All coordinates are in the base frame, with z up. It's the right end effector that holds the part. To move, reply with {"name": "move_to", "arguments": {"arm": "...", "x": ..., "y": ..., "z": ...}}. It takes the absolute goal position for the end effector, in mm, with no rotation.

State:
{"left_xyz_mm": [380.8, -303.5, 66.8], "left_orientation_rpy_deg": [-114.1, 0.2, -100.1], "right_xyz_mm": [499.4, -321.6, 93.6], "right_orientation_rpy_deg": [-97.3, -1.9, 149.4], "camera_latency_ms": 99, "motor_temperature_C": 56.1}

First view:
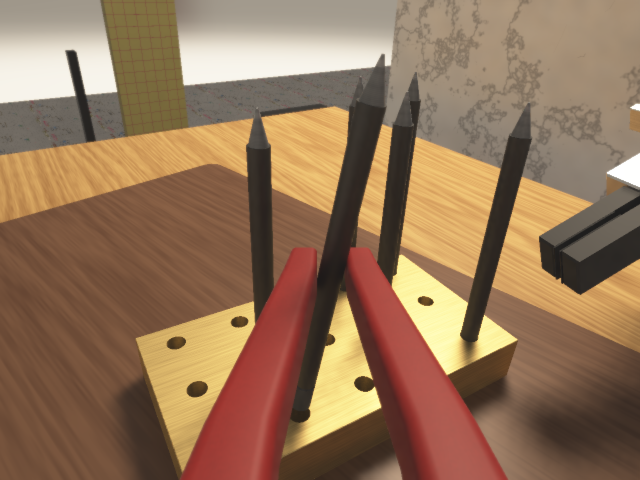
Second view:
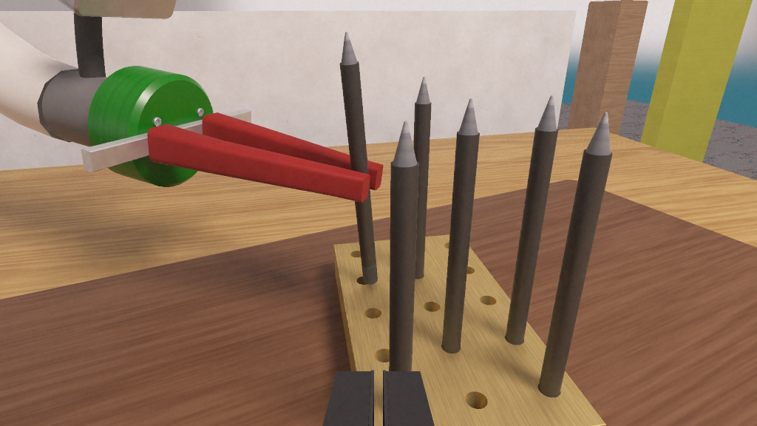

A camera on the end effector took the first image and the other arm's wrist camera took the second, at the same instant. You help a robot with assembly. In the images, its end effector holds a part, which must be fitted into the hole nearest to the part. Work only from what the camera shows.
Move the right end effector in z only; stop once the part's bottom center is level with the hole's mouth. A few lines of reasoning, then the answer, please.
Now at [499.4, -321.6, 93.6]
Move by [0.0, 0.0, -0.7]
x: 499.4 + 0.0 = 499.4
y: -321.6 + 0.0 = -321.6
z: 93.6 - 0.7 = 92.9
Final answer: {"name": "move_to", "arguments": {"arm": "right", "x": 499.4, "y": -321.6, "z": 92.9}}
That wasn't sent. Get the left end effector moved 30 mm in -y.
{"name": "move_to", "arguments": {"arm": "left", "x": 380.8, "y": -333.5, "z": 66.8}}
